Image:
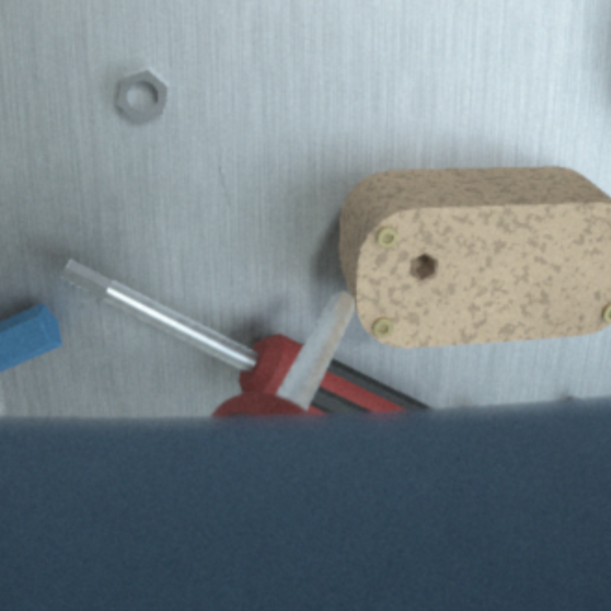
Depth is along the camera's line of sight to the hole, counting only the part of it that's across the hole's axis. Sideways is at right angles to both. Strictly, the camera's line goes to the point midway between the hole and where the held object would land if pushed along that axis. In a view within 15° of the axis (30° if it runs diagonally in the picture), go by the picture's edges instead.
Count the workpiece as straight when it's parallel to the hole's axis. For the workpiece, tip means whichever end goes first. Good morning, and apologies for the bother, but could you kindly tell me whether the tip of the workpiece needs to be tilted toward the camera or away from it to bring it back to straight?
Toward
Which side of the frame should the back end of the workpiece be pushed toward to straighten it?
Right
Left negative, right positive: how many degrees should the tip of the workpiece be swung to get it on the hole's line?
-17.5°
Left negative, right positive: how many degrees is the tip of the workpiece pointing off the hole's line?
17.5°
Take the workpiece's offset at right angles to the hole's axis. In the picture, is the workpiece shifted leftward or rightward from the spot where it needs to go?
It's shifted leftward.
